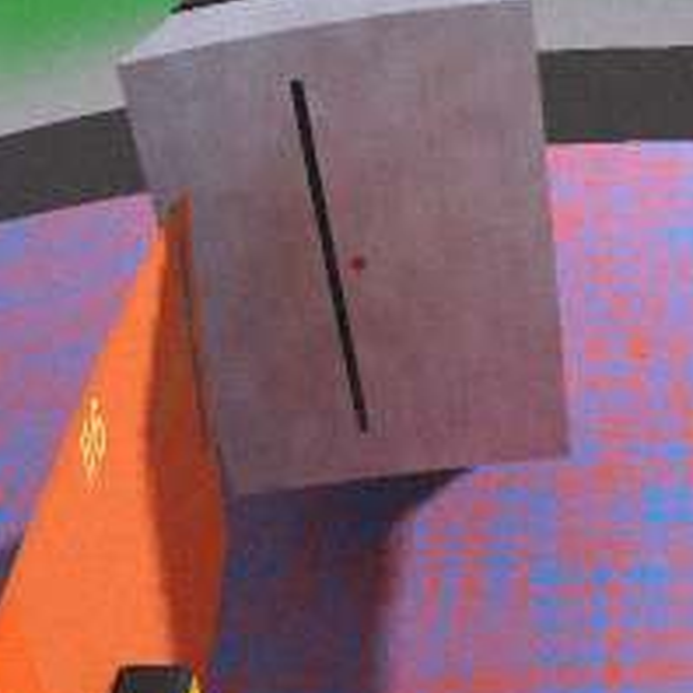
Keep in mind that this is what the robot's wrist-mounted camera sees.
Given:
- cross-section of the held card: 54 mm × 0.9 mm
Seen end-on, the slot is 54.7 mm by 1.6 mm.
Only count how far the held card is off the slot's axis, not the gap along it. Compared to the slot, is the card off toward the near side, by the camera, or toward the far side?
Toward the far side, 14.2 mm.
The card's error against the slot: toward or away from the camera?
Away
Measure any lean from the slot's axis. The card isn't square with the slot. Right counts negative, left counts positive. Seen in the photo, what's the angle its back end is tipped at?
-2°
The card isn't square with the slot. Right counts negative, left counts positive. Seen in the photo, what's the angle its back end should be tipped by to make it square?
2°
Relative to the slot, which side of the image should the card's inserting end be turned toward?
Right
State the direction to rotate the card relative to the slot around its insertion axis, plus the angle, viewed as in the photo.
counterclockwise, 8°
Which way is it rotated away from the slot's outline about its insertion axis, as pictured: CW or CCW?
CW
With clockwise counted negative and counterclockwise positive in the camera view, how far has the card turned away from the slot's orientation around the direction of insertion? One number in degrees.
-8°
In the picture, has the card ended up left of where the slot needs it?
Yes
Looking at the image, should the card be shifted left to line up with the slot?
No
